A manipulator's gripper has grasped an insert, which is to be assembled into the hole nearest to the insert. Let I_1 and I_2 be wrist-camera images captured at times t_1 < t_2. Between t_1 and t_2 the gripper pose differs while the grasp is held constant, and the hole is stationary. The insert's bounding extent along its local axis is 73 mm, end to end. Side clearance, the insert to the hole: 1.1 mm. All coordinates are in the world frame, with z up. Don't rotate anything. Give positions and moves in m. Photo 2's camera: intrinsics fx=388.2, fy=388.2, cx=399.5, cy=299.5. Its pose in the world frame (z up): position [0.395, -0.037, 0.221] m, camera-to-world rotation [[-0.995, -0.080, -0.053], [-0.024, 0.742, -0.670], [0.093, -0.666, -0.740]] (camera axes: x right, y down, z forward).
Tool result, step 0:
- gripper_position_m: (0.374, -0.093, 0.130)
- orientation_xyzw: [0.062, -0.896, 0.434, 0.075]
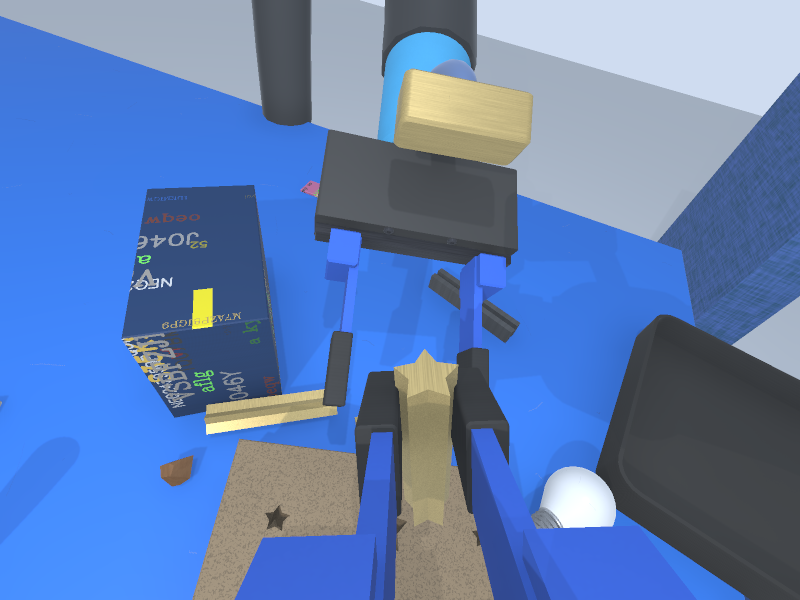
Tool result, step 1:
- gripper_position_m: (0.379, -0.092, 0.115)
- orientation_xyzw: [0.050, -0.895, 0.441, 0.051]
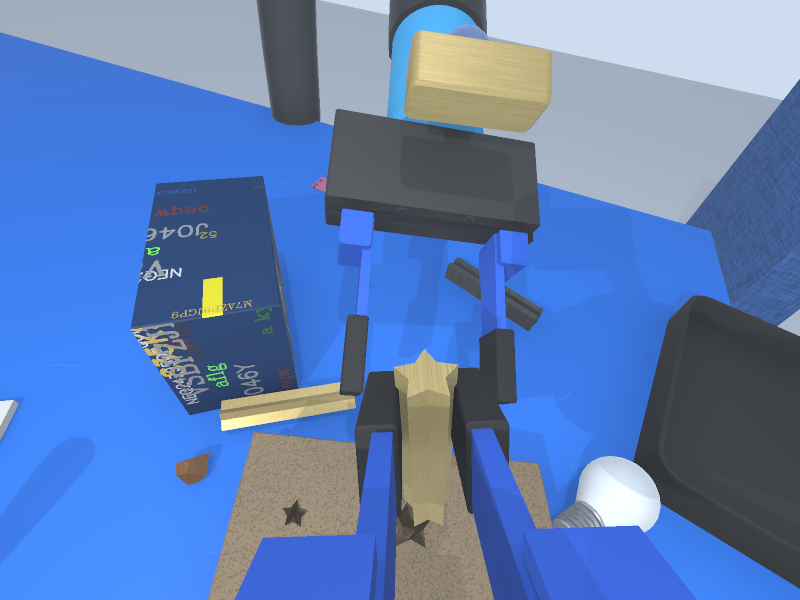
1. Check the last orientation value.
[0.050, -0.895, 0.441, 0.051]
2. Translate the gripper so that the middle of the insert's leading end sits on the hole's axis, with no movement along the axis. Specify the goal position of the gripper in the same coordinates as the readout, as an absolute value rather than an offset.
(0.378, -0.092, 0.115)
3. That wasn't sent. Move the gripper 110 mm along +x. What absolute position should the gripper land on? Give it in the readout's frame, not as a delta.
(0.489, -0.092, 0.115)
